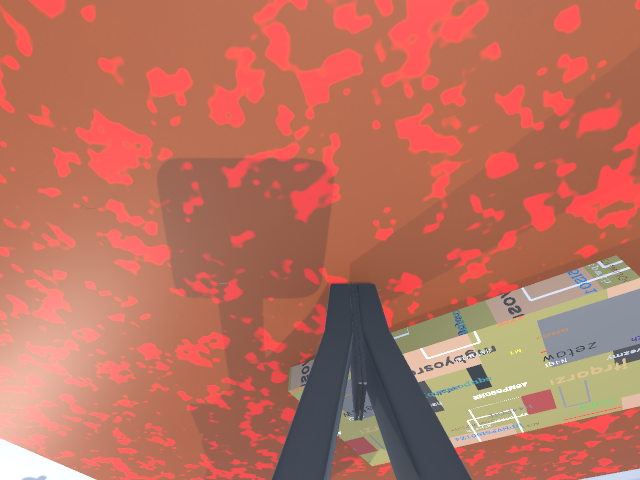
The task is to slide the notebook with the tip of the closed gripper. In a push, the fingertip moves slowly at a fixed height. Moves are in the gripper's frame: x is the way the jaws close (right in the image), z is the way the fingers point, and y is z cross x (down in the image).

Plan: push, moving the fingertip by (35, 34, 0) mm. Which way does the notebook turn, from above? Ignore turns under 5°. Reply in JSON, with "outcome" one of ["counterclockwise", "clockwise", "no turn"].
{"outcome": "no turn"}
